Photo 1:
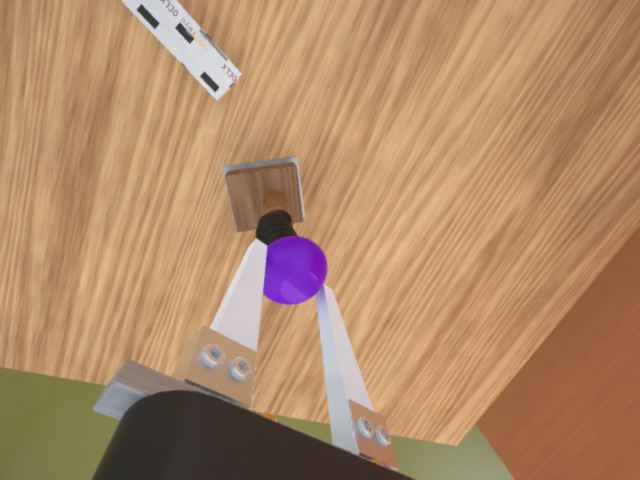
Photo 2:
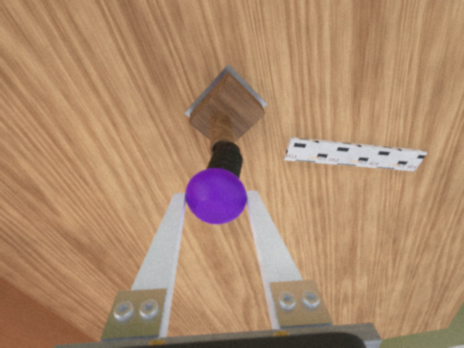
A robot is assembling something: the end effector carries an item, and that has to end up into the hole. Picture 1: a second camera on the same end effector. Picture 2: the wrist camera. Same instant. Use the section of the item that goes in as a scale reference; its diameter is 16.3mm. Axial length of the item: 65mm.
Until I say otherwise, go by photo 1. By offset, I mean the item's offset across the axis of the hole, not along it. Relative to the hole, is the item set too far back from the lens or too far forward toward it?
Too far forward toward the lens, 1.4 mm.

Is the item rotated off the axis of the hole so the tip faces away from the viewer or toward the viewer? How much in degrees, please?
toward, 8.9°

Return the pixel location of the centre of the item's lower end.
[270, 224]

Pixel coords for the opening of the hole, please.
[278, 221]

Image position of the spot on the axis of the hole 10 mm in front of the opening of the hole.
[279, 226]

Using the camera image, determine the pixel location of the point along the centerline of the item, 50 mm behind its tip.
[290, 268]

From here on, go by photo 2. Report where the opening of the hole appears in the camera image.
[222, 150]

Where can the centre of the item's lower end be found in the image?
[229, 151]

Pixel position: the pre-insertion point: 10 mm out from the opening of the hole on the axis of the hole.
[223, 157]

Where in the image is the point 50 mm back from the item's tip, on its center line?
[216, 194]

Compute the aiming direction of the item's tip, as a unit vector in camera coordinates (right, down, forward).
[0.15, -0.59, 0.80]

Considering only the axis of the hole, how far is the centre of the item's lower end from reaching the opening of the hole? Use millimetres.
6.3 mm

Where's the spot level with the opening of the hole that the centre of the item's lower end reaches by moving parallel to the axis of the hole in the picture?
[229, 146]

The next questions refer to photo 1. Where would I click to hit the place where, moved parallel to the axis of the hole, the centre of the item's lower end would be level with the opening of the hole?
[269, 221]
